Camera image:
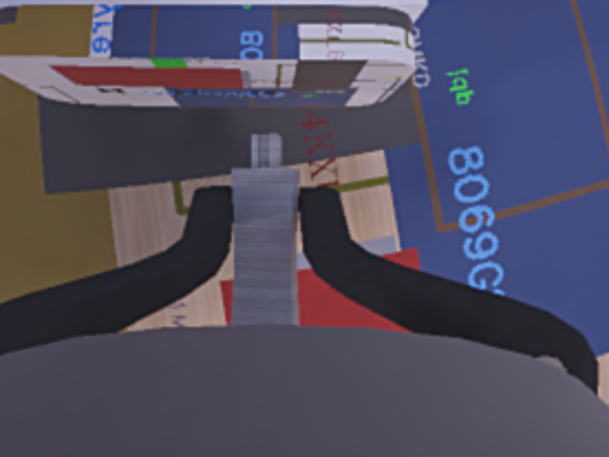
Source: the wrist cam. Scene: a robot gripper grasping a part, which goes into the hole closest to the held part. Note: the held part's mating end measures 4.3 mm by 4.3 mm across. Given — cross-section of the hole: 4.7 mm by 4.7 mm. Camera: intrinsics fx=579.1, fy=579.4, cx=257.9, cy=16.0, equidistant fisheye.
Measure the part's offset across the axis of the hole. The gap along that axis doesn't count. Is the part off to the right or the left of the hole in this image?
The right
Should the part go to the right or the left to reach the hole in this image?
The left
